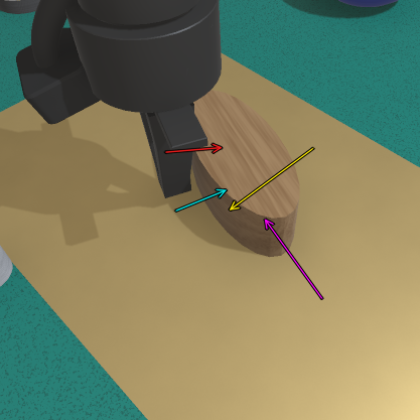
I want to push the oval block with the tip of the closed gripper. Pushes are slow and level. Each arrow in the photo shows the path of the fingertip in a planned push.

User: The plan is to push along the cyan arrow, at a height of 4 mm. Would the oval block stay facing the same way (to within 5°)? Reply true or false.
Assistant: true
